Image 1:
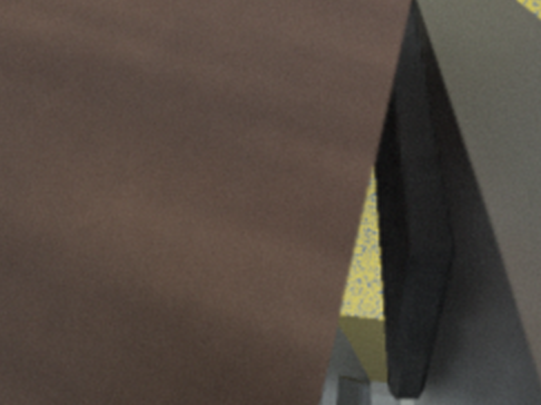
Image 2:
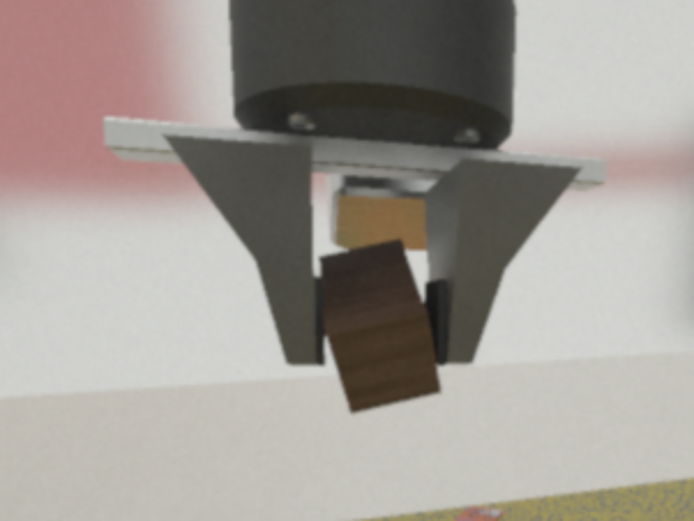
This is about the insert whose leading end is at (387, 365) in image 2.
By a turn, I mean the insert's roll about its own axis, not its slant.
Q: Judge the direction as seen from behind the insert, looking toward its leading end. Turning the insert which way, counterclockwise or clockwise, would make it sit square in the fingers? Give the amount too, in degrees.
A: 15° counterclockwise
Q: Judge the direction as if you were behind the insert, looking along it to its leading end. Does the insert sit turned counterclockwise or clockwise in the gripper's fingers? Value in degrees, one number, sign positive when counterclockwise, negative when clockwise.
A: -15
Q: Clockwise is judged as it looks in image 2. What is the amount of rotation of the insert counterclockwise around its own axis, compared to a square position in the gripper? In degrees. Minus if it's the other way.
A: 15
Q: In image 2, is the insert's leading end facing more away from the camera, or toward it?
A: toward
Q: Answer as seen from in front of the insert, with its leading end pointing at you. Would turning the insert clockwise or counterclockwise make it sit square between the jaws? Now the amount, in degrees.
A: 15° clockwise
